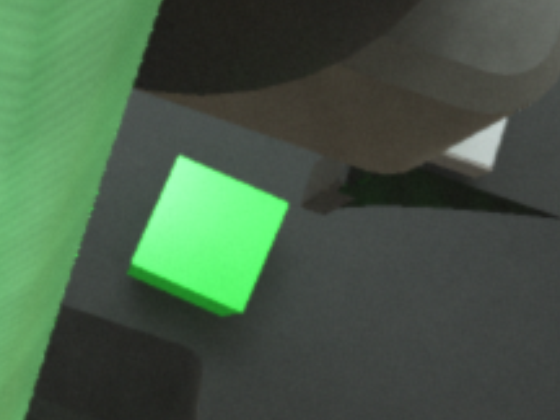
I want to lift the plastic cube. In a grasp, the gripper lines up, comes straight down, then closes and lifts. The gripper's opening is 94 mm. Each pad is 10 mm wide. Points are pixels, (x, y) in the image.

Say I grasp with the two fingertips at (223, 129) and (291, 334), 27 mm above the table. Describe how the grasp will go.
It slips out as the fingers close.
